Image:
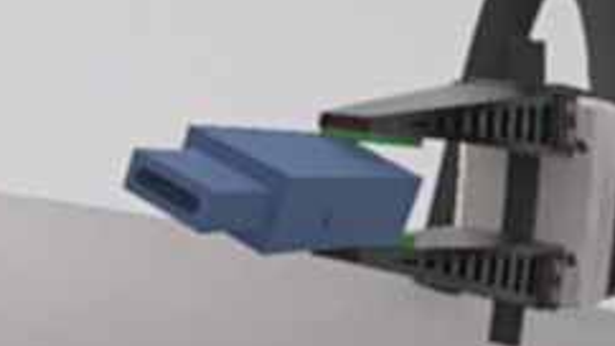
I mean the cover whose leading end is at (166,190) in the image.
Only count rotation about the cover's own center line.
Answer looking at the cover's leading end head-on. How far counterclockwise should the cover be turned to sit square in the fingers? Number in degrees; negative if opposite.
18
